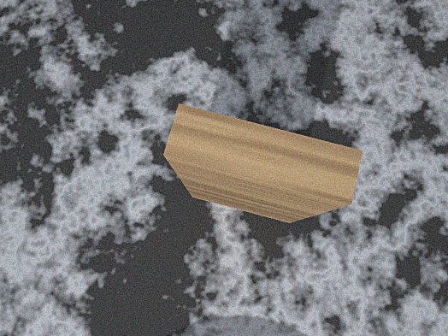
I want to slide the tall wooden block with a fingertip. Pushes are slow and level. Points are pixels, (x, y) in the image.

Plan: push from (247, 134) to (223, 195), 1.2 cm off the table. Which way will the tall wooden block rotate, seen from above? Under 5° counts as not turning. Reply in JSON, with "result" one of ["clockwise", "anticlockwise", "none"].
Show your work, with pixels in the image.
In the image, it goes mostly down.
The center of mass is at (250, 181). Projected to the push's height, it's at (245, 193).
The push's line passes left of the center of mass.
Pushing down, left of the center of mass, turns it counterclockwise.
Answer: {"result": "anticlockwise"}
